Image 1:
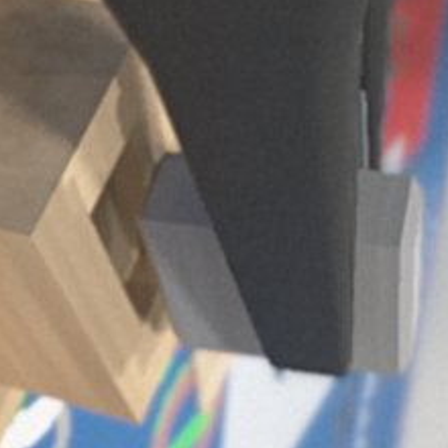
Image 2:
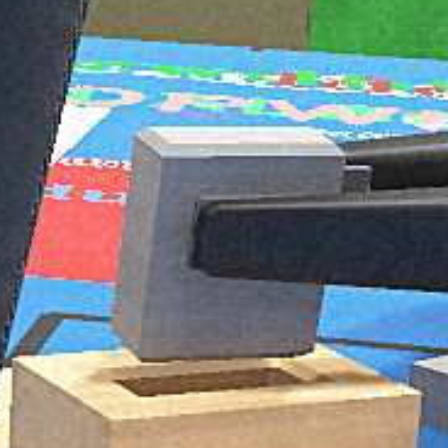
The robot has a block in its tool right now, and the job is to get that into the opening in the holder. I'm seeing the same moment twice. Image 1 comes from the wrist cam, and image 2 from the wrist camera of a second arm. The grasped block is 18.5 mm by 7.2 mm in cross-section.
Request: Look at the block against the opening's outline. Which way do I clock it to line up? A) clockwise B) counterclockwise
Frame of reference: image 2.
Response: B
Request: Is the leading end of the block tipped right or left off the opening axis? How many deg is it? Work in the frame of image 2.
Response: Left, 4°
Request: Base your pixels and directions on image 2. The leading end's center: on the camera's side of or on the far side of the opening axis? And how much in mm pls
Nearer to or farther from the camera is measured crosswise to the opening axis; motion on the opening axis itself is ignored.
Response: Far side, 1 mm
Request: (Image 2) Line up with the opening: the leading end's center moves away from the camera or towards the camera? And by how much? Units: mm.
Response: Towards, 1 mm
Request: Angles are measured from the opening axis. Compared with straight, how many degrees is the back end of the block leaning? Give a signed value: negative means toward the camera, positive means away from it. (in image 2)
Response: -6°
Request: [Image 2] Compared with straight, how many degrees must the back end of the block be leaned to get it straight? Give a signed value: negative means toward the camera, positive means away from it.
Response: +6°
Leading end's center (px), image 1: (164, 254)
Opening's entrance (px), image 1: (144, 238)
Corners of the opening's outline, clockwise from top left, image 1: (136, 132), (182, 259), (151, 330), (96, 213)
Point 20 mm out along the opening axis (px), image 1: (366, 290)
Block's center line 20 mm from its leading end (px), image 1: (396, 281)
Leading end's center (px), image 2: (210, 349)
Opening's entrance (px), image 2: (214, 375)
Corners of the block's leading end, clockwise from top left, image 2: (121, 342), (276, 336), (299, 357), (141, 363)
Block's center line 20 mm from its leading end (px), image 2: (239, 151)
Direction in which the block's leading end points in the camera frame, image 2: [-0.08, 0.92, 0.39]
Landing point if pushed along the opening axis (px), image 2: (208, 372)
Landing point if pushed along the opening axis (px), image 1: (140, 248)
